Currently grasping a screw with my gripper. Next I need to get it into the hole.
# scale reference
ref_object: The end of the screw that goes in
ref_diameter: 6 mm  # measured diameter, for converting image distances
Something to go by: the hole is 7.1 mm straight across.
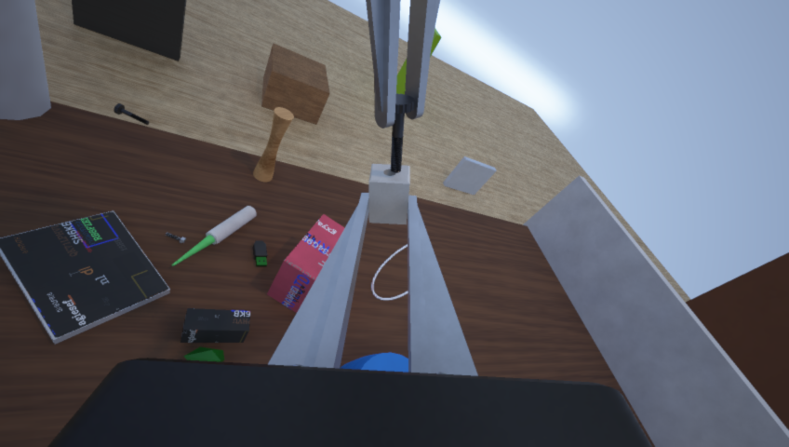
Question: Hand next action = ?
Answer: Shift the screw 3.2 mm left and 2.8 mm away from the camera. Then slide it straight in.
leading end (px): [395, 170]
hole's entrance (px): [389, 172]
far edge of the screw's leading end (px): [395, 167]
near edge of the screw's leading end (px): [395, 173]
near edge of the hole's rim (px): [389, 175]
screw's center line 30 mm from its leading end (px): [398, 117]
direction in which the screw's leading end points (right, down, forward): [-0.04, 0.76, 0.65]
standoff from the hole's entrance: 3.2 mm
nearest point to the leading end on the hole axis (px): [390, 167]
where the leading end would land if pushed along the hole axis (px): [395, 175]
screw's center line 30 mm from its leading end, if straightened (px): [398, 117]
